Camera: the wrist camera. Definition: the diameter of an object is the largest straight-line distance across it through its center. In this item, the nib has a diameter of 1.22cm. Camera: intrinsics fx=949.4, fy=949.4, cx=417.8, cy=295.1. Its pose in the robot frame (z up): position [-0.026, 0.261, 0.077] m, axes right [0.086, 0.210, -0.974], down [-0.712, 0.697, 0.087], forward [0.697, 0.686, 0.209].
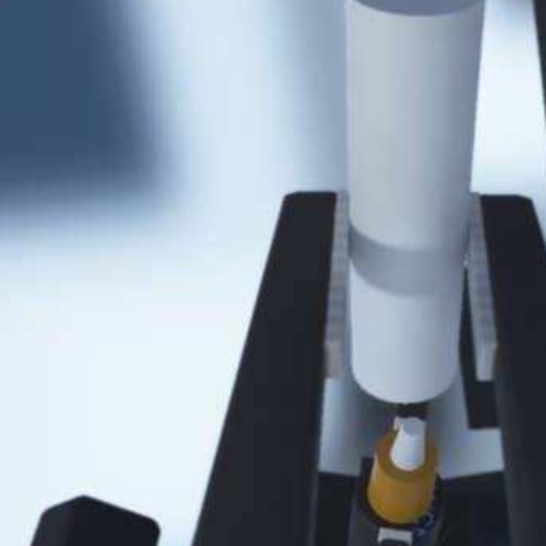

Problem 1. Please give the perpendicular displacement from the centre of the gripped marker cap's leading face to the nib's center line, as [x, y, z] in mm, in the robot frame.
[5.1, 0.6, -3.1]

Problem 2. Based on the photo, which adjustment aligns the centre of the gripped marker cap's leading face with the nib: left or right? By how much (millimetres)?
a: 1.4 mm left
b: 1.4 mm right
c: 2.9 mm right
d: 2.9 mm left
c

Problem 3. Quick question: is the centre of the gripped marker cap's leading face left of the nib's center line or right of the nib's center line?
left

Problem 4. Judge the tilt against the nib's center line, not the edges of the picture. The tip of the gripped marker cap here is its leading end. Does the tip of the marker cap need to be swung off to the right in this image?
No.

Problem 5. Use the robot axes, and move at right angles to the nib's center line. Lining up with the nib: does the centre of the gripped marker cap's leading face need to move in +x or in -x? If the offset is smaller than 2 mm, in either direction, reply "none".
+x

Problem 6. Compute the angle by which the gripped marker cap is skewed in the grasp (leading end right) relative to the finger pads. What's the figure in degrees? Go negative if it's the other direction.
0

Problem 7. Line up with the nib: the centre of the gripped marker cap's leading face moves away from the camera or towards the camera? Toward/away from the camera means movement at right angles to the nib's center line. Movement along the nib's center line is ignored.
away

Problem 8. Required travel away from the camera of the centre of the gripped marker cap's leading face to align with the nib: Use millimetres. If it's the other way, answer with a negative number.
5.2

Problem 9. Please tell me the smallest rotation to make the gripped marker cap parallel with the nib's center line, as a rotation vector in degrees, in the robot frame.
[5, 3, -10]

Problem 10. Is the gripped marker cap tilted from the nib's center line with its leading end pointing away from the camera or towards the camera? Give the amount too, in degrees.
towards, 10°

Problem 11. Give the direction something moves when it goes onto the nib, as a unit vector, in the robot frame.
[0.08, 0.94, 0.32]

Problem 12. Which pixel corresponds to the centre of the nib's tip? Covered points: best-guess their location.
(413, 426)

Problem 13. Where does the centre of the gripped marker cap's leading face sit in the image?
(404, 366)

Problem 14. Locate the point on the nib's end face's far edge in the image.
(414, 417)

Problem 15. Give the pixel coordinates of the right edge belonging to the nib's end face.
(423, 428)

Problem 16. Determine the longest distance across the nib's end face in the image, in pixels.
22 px

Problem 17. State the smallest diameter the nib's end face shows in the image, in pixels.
19 px

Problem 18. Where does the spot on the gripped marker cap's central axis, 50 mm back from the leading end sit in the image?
(414, 43)

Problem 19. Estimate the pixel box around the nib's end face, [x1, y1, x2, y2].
[402, 417, 423, 435]

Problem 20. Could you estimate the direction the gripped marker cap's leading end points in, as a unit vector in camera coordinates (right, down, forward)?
[-0.03, 0.76, 0.64]

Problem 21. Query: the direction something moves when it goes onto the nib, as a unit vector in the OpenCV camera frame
[-0.10, 0.63, 0.77]

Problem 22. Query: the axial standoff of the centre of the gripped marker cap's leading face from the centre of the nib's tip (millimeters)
24.2 mm

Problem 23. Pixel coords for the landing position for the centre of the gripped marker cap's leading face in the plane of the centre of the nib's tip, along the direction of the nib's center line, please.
(391, 450)
